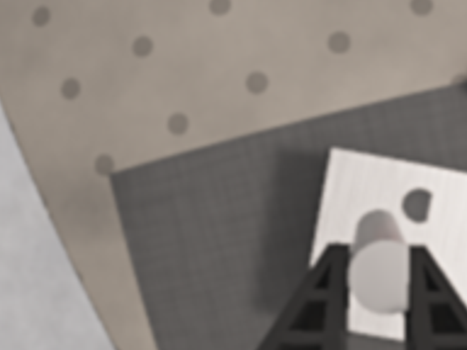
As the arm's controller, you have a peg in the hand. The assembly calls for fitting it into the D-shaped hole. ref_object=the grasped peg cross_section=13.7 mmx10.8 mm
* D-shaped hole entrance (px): [419, 206]
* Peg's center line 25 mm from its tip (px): [380, 243]
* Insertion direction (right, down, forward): [-0.04, -0.13, 0.99]
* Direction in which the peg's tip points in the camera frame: [-0.04, -0.13, 0.99]
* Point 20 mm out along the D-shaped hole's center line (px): [423, 209]
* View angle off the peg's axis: 6°
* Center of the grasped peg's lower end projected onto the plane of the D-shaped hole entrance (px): [375, 210]
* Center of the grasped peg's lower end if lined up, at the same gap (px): [441, 225]
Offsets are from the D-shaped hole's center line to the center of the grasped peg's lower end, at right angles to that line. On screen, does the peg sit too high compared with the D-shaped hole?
No
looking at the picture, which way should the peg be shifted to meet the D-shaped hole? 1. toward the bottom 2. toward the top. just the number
2
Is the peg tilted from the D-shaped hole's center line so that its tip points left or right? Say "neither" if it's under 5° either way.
neither
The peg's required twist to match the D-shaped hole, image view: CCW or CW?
CW
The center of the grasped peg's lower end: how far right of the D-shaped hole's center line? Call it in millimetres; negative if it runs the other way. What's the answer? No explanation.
-18
